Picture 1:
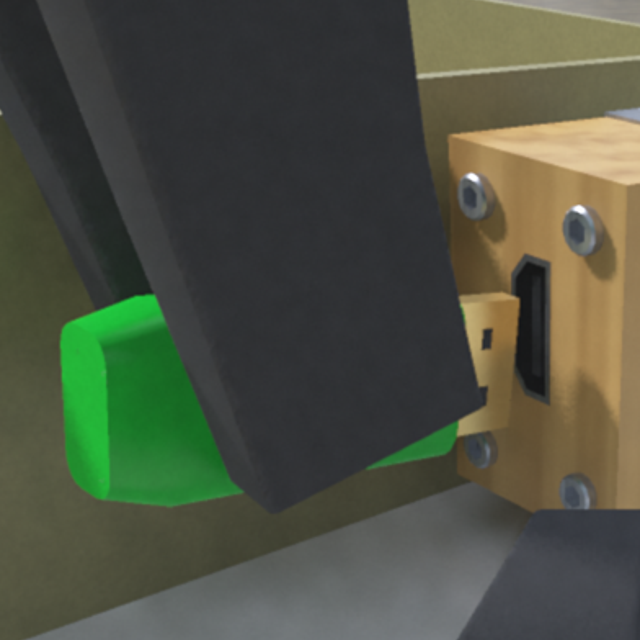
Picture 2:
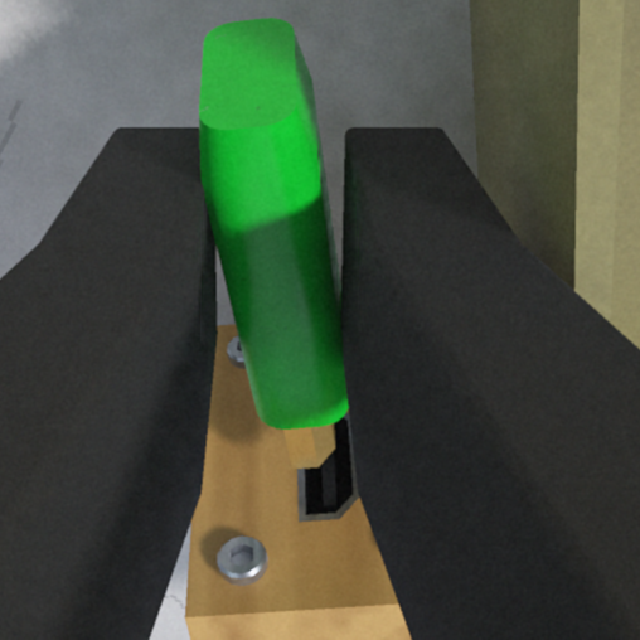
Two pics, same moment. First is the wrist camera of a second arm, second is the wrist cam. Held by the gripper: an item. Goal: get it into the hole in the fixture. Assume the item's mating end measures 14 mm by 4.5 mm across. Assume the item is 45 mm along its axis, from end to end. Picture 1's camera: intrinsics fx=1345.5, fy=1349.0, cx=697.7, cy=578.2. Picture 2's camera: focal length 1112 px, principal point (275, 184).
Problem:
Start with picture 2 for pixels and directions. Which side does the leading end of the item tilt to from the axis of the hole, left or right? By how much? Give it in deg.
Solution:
right, 2°
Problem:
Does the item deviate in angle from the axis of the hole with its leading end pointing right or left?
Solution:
right
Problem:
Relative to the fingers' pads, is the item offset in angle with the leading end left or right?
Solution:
right
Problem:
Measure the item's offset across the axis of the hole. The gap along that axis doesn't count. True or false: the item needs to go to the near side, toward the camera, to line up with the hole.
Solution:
True
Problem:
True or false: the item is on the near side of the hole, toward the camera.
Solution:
False
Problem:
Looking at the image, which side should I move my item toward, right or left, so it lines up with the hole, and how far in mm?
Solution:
Right, 1.0 mm
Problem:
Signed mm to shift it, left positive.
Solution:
-1.0 mm
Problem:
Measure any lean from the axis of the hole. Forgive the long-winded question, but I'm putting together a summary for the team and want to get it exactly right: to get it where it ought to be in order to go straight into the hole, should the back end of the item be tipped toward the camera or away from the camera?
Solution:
Away
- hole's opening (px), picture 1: (530, 327)
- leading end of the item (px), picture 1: (501, 358)
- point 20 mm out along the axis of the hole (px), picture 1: (376, 365)
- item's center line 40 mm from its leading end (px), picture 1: (147, 404)
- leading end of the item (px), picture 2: (312, 412)
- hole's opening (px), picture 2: (327, 458)
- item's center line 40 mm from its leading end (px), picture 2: (258, 123)
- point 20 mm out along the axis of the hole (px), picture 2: (311, 321)
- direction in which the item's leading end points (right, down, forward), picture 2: [0.13, 0.73, 0.67]
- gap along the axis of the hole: 0.0051 m
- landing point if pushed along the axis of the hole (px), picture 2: (316, 443)
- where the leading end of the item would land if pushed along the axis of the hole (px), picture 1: (537, 348)
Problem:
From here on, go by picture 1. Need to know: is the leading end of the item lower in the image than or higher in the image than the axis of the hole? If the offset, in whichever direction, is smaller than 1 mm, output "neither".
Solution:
lower
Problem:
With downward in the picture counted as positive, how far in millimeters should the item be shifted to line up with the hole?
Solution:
-2.4 mm
